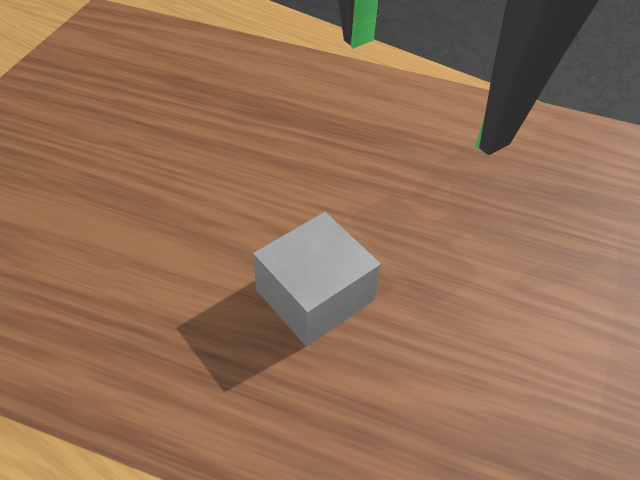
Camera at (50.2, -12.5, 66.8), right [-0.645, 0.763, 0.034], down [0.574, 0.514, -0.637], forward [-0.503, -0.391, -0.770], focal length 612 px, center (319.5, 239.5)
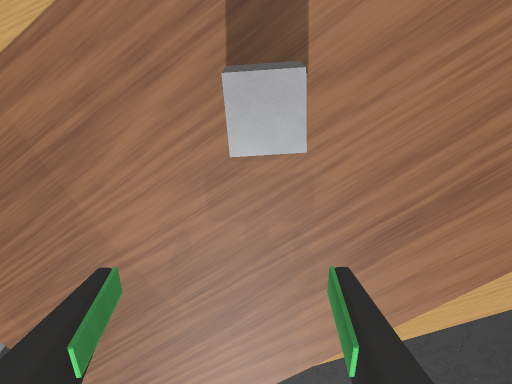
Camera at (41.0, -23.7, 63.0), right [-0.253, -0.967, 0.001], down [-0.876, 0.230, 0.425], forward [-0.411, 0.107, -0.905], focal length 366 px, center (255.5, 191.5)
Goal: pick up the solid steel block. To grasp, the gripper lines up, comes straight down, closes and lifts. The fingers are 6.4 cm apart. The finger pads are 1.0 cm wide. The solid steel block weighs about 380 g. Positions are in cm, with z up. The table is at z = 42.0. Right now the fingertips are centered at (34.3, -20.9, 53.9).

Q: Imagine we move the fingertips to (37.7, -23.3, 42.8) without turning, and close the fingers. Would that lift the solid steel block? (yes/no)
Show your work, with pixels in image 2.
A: Open fingertips: (206, 88) and (325, 88)
Their height above the table: 0.8 cm
Way in: clear.
The fingers overlap it by 2.1 cm from their tips.
Width at the pads: 4.0 cm
Once gripped, the pads press on it head-on.
Weight: about 380 g
Center of mass: (265, 108), 0.9 cm horizontally from the middle of where it's gripped
The pads can hold that.
Answer: yes

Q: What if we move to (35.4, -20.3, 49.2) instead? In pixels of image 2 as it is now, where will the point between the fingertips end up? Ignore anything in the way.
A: (212, 187)

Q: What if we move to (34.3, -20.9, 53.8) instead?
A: (224, 277)

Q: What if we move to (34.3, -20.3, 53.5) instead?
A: (208, 274)

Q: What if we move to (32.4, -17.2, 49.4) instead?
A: (166, 264)
